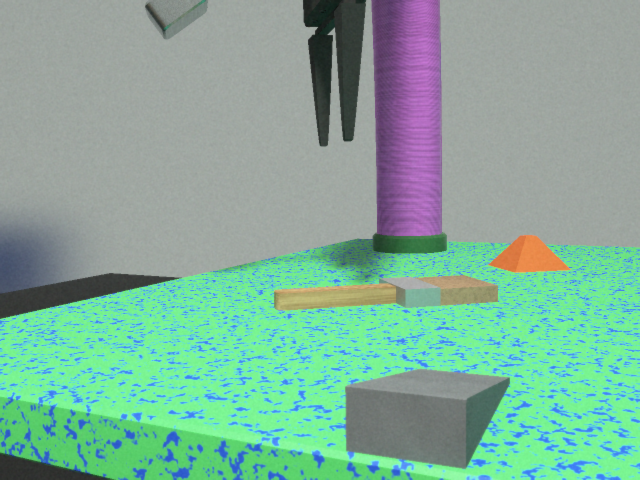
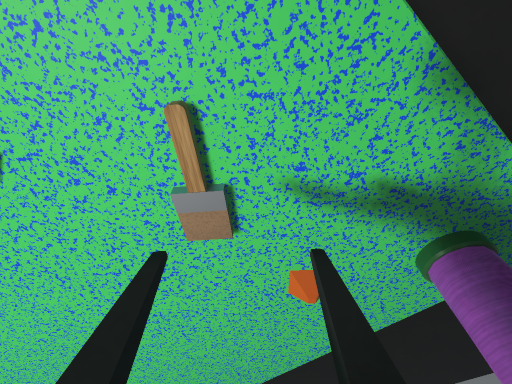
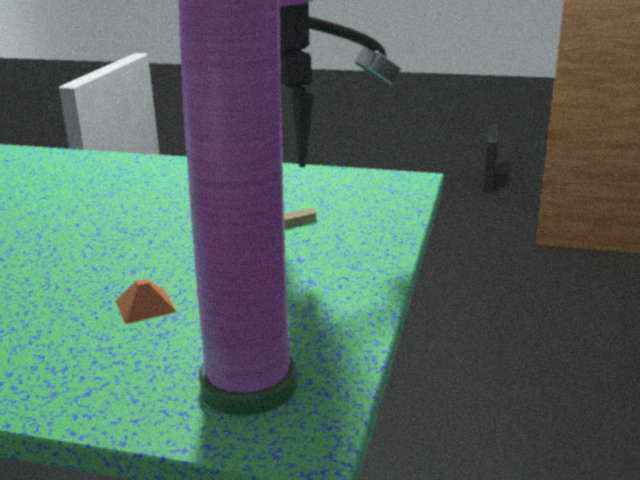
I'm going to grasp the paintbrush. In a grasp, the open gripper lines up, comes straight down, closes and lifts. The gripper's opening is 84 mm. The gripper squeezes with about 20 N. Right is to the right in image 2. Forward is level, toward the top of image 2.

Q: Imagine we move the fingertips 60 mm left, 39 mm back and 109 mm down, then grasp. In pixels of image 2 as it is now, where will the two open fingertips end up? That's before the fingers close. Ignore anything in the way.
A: [149, 196] and [228, 195]

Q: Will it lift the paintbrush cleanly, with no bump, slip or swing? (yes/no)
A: yes
